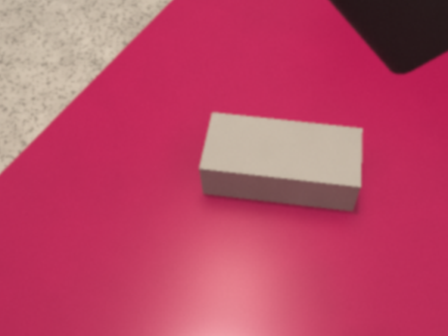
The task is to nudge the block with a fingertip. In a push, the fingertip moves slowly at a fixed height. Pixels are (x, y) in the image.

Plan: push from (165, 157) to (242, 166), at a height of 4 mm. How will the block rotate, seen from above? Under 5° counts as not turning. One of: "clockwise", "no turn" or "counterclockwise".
no turn
